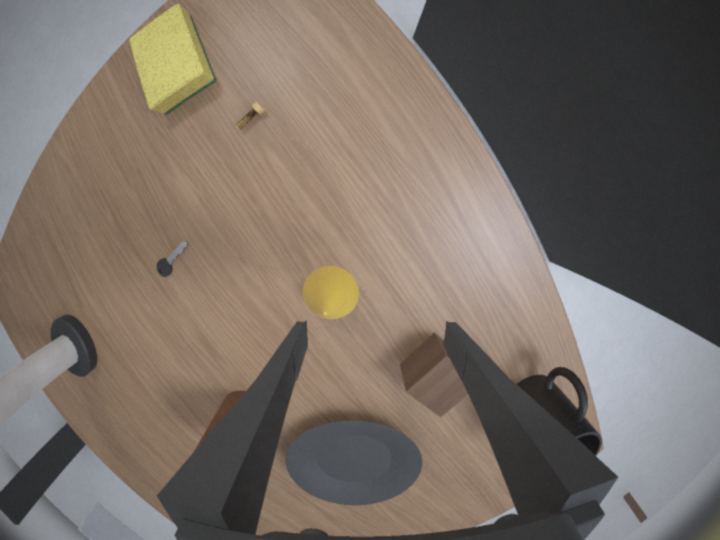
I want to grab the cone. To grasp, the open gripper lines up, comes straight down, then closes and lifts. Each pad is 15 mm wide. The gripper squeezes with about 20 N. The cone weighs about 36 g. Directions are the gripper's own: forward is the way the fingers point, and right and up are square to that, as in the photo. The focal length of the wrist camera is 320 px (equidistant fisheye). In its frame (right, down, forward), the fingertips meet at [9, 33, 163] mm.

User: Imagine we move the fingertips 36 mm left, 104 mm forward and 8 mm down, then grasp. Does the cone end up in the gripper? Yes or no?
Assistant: No

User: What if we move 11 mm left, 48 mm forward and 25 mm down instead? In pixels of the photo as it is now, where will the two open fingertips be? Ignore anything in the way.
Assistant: [303, 334] and [408, 335]

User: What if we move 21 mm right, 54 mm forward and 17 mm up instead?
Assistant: [350, 275] and [456, 276]
